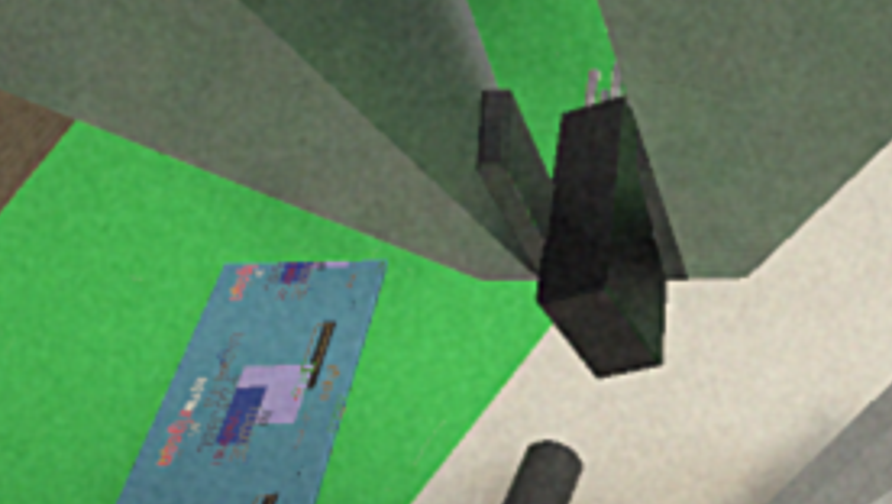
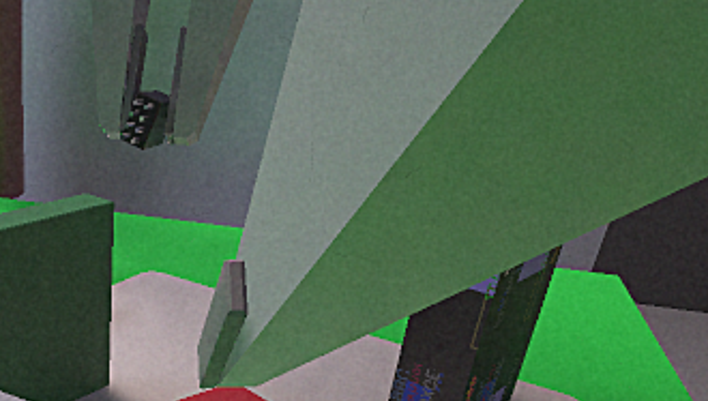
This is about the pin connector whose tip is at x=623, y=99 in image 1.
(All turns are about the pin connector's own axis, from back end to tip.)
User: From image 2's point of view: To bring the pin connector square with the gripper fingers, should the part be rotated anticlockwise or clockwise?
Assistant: Anticlockwise
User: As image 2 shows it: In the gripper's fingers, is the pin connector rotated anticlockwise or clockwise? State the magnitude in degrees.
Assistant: Clockwise, 18.7°
